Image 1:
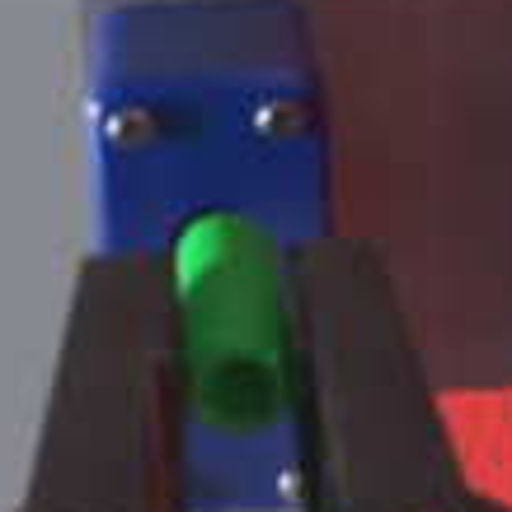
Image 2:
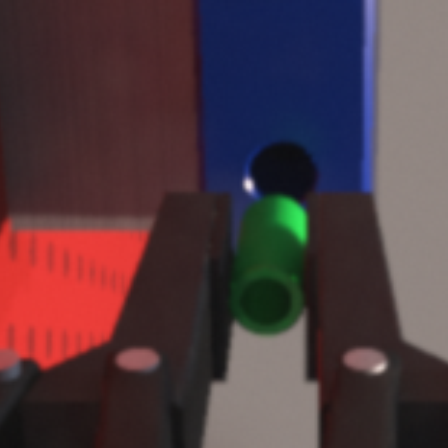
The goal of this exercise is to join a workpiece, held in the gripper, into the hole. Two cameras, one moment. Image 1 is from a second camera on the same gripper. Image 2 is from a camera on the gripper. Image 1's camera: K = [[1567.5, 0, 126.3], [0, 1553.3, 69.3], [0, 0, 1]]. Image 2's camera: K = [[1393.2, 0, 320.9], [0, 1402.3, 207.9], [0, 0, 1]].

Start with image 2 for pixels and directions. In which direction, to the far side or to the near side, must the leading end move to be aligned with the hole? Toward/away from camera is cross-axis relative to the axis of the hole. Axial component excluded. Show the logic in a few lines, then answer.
Image 2: leading end at (274, 228), hole at (281, 175)
Image 1: leading end at (227, 256), hole at (218, 250)
Let g be the gap along the axis, d the offset away from image 2's camera, and s the offset to the right in image 2
s ≈ -0.6 mm
In image 2 it looks 8.4 mm out along the axis: 0.38 g + 0.93 d = 8.4
In image 1 it looks 0.7 mm out along the axis: 0.44 g - 0.9 d - 0.06 s = 0.7
Solving: g = 10.9 mm, d = 4.6 mm
Answer: near side
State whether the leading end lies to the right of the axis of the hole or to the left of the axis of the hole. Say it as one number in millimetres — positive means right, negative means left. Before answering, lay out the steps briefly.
Leading end at (274, 228), hole at (281, 175)
Gap along the axis ≈ 10.9 mm
Pushed straight in, it lands at (276, 201)
Its miss has a component of 3.9 px left
Scale that way ≈ 6.12 px/mm
Offset = 3.9 / 6.12 = 0.6 mm
Answer: -0.6
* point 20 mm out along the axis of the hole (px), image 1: (222, 332)
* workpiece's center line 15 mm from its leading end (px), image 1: (232, 325)
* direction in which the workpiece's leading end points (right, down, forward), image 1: [0.02, -0.37, 0.93]
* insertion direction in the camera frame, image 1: [0.03, -0.33, 0.94]
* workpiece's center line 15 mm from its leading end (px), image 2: (270, 266)
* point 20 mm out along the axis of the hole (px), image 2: (278, 225)
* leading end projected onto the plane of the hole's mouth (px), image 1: (224, 215)
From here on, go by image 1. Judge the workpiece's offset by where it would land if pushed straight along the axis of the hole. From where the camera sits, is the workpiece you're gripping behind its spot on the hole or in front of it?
In front
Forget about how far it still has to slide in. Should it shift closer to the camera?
No
